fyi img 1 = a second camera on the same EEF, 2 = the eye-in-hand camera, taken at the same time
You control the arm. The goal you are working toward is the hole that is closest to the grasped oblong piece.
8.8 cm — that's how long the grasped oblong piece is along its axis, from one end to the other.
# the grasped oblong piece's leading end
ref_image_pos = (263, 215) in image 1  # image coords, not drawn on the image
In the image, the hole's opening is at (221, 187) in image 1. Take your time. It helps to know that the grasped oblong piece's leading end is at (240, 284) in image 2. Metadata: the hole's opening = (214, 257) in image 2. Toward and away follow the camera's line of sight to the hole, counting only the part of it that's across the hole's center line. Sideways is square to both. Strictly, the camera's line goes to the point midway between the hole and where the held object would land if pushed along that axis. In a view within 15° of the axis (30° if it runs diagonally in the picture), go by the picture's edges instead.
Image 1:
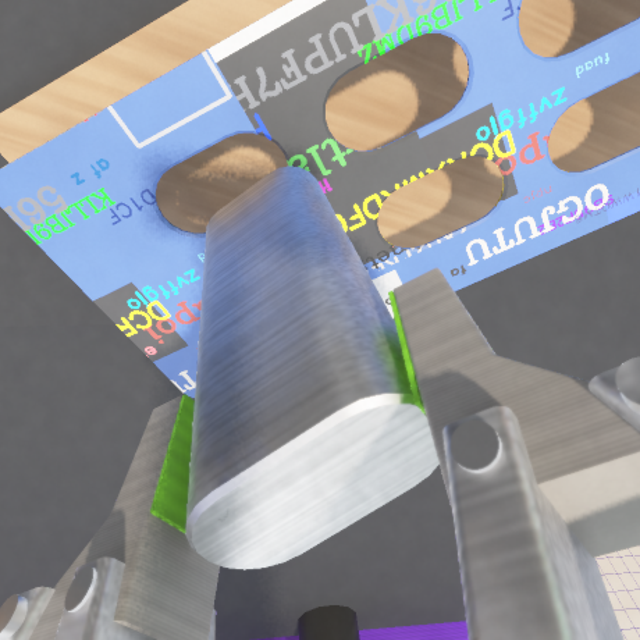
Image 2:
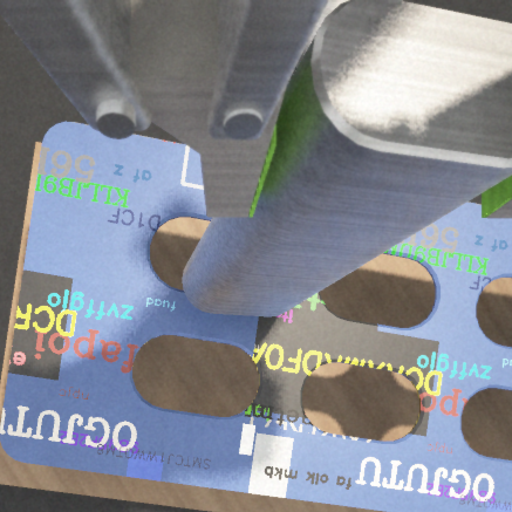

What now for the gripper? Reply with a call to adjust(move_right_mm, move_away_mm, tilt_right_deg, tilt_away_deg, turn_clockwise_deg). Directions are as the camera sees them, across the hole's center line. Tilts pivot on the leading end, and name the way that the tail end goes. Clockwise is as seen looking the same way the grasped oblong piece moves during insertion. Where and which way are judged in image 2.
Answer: adjust(-12.2, 7.4, -5, -2, 8)
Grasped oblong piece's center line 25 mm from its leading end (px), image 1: (272, 255)
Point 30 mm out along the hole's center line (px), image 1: (212, 234)
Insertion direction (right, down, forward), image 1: [-0.08, -0.48, 0.88]
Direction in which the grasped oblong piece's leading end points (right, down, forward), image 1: [-0.17, -0.43, 0.89]
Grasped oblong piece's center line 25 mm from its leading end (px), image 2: (269, 256)
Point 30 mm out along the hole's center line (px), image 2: (232, 215)
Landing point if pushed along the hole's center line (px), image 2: (234, 293)
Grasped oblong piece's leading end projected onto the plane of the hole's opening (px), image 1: (263, 202)
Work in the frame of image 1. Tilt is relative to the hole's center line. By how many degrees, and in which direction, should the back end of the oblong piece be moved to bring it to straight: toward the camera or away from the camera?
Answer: 3°, away from the camera
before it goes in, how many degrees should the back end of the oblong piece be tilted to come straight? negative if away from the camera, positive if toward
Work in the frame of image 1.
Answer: -3°
